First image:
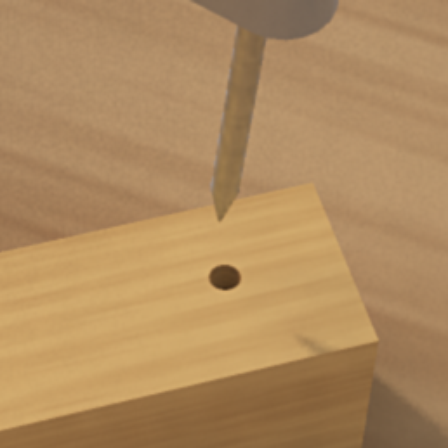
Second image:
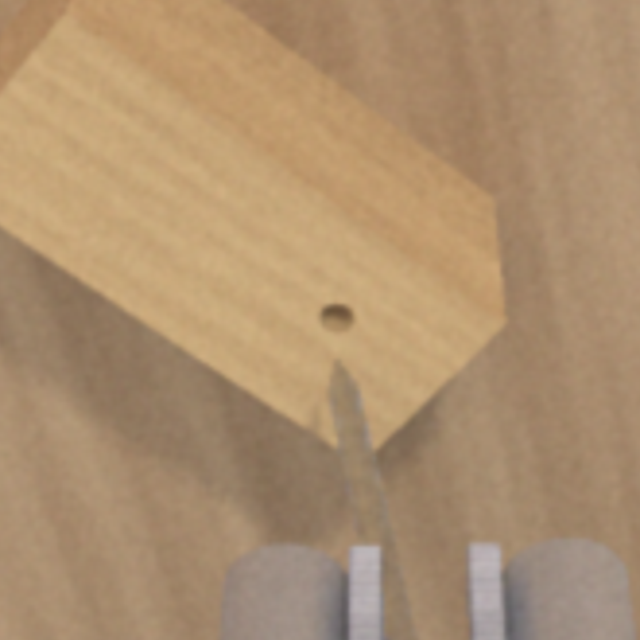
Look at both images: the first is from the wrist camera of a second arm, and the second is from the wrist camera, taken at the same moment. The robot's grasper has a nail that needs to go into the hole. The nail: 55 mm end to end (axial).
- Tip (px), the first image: (219, 220)
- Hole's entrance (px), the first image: (224, 277)
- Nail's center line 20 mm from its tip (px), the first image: (245, 69)
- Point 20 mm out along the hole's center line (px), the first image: (229, 151)
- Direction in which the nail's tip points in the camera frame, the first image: [-0.11, 0.54, 0.83]
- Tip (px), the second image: (336, 360)
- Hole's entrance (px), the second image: (336, 318)
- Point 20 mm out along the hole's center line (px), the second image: (333, 443)
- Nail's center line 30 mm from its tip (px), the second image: (384, 576)
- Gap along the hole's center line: 8.6 mm
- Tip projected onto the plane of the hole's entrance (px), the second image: (338, 309)
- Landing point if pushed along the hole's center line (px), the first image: (217, 272)
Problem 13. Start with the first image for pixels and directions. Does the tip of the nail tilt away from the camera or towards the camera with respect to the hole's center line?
Towards
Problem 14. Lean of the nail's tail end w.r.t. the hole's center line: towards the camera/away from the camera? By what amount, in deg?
Away, 6°
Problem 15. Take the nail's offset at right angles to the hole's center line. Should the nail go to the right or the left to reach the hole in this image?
The right
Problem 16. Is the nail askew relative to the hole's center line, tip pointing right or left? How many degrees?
Left, 6°
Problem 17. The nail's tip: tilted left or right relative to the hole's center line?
Left
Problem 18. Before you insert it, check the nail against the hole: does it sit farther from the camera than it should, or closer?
Farther
